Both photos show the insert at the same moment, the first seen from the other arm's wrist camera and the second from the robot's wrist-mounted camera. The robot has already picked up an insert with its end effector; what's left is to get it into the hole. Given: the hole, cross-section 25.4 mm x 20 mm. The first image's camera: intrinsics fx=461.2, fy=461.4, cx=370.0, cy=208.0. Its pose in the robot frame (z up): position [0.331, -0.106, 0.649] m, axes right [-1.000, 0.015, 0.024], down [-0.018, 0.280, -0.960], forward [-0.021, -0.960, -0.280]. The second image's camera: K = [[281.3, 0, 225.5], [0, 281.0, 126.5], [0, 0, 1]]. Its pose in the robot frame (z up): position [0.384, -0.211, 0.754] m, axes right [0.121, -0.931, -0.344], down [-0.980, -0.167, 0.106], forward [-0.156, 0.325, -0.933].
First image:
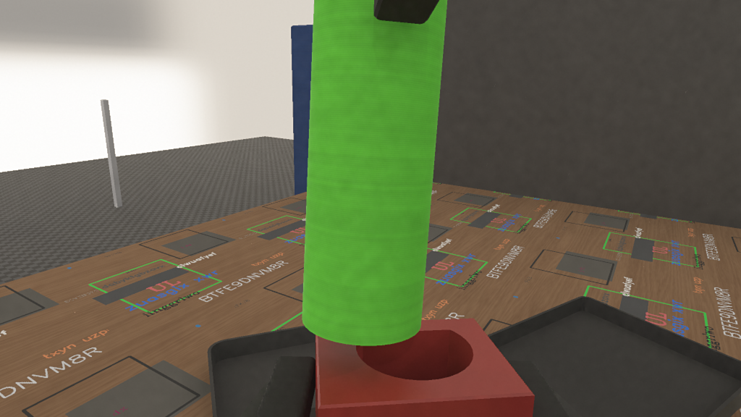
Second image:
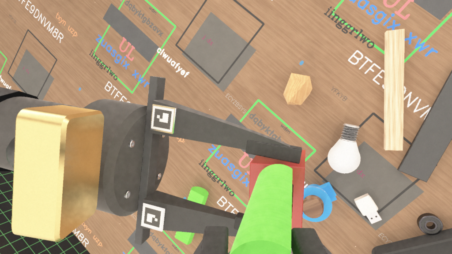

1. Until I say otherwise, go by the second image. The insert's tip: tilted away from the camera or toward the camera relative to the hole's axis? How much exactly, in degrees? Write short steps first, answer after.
If it were straight, the insert would be seen about 19° from end-on
It's seen about 21° from end-on
Its rear end leans 21 - 19 = 2° away from the camera, so its tip points toward the camera
=> toward, 2°
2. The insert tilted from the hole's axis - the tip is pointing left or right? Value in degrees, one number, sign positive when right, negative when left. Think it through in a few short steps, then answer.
Tip at [278, 185]
50 mm back along its center line: [272, 231]
If it were straight, that would be at [266, 225]
The difference has a component of 6.8 px right
At about 2.63 px/mm, that's 6.8 / 2.63 = 2.6 mm
Its rear end leans asin(2.6 / 50) = 3° that way, so its tip points left
=> -3
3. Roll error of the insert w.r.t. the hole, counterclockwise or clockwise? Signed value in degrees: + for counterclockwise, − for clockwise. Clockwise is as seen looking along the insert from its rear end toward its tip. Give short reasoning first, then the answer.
Across its tip, its midline runs from [261, 183] to [296, 186]
Matched to the hole, that would run from [261, 183] to [296, 186]
So it's rolled about 0°
=> 0
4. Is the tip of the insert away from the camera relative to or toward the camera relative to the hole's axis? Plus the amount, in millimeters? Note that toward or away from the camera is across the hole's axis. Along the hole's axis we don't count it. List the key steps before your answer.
The second image: tip at [278, 185], hole at [280, 200]
The first image: tip at [361, 318], hole at [414, 347]
Let g be the gap along the axis, d the offset away from the second image's camera, and s the offset to the right in the second image
s ≈ -2.9 mm
In the second image it looks -7.8 mm out along the axis: 0.37 g + 0.93 d + 0.02 s = -7.8
In the first image it looks 4.9 mm out along the axis: 0.88 g + 0.02 d + 0.48 s = 4.9
Solving: g = 7.4 mm, d = -11.3 mm
=> toward, 11.3 mm
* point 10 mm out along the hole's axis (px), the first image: [416, 304]
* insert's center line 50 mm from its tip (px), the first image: [376, 73]
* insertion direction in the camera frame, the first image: [-0.02, 0.98, 0.21]
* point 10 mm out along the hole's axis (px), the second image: [278, 207]
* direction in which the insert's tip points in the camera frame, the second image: [0.23, -0.16, 0.96]
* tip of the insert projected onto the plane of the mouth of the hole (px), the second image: [279, 181]
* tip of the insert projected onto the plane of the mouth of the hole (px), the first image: [361, 350]
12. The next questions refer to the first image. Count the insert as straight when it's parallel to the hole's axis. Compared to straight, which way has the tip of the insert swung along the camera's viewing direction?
Toward the camera
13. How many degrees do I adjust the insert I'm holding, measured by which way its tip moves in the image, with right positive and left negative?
2°
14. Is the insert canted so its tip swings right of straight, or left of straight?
Left
